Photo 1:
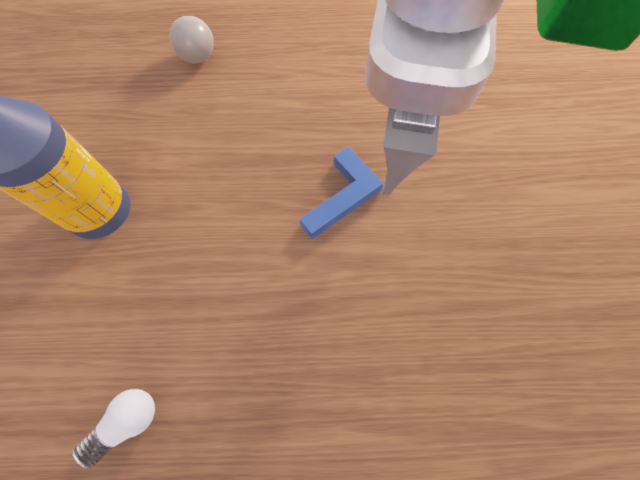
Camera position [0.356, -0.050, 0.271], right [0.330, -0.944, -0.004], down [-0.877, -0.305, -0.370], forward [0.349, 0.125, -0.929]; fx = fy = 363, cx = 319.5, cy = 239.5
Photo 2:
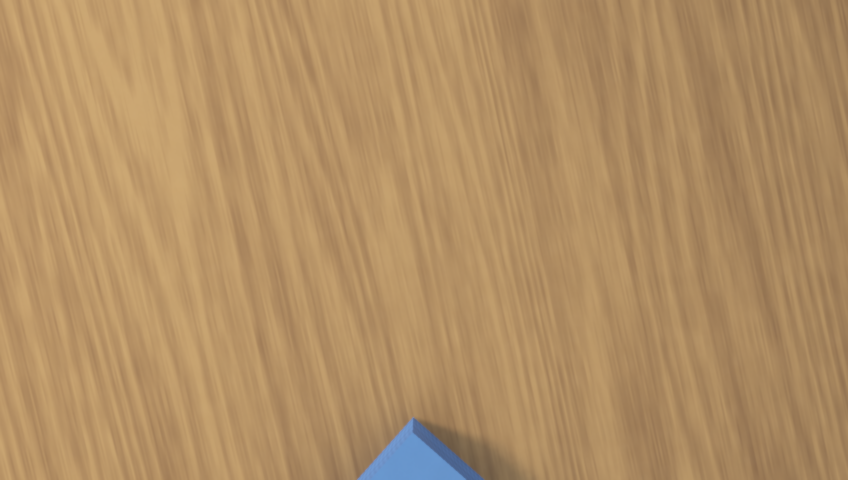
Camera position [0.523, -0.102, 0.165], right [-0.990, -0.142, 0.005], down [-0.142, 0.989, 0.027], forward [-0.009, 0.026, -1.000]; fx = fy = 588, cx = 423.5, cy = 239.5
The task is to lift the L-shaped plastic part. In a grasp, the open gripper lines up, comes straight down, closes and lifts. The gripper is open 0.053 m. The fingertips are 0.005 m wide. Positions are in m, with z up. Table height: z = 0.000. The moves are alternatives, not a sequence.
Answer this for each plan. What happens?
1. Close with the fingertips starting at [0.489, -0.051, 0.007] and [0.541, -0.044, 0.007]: It slips out as the fingers close.
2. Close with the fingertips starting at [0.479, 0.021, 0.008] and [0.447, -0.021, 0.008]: It's held firmly, and lifts cleanly.
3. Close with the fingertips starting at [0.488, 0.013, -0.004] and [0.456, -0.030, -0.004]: A finger hits the table on the way in.
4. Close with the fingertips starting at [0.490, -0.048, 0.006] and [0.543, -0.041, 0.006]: A finger catches its edge, and pushes it aside.
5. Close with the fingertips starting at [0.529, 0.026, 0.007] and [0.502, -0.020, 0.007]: A finger hits the L-shaped plastic part on the way in.
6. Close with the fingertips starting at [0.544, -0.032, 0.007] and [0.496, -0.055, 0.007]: It slips out as the fingers close.
